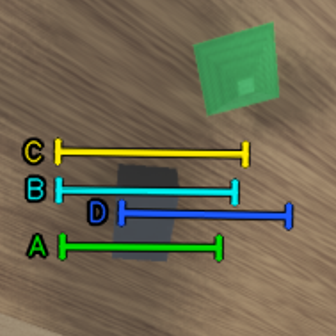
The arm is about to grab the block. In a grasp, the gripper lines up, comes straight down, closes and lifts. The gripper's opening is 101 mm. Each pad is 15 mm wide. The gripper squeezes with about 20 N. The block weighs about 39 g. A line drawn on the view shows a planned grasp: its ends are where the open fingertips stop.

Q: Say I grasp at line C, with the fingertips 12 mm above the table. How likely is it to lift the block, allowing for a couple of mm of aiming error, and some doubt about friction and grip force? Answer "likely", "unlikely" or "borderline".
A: unlikely
